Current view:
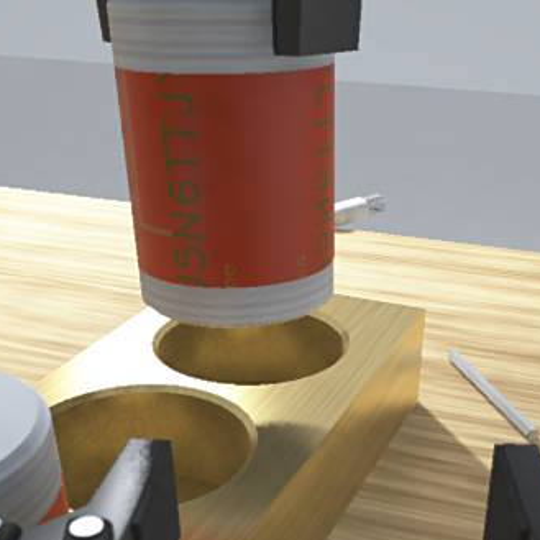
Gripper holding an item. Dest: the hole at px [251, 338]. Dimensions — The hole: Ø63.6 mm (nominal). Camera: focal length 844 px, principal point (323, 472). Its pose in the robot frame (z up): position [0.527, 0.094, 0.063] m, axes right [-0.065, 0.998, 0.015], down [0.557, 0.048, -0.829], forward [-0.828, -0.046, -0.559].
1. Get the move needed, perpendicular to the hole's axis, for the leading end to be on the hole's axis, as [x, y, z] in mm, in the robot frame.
[-32.0, -1.7, 0.0]
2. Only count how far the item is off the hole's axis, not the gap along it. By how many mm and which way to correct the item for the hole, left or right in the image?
3.3 mm right
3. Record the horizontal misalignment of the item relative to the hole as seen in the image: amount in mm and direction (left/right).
3.3 mm left
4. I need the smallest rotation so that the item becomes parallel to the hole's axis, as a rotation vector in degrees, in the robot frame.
[-1, 3, 0]
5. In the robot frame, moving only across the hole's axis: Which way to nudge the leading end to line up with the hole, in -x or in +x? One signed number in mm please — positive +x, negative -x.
-32.0
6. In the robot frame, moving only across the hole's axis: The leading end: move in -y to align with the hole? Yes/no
Yes
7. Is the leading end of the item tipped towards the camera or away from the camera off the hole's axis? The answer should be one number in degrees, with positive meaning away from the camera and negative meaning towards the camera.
-3
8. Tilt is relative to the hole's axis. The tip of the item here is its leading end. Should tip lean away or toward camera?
away
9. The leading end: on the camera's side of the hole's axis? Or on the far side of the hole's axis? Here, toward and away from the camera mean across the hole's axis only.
Camera's side
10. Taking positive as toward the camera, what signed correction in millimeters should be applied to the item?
-31.8 mm
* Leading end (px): (238, 295)
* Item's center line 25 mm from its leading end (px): (233, 208)
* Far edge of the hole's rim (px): (249, 302)
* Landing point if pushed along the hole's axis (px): (242, 382)
